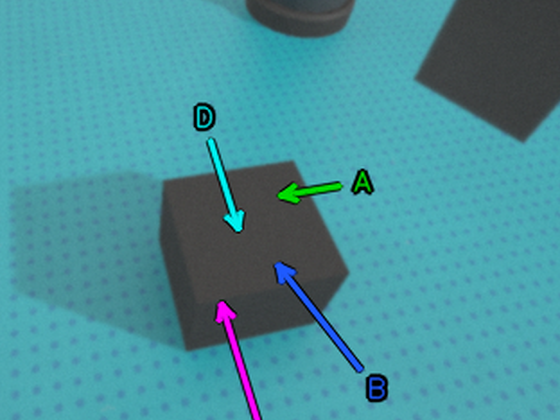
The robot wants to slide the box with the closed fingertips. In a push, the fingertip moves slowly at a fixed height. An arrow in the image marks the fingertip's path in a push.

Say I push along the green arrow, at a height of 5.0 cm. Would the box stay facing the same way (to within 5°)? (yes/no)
no
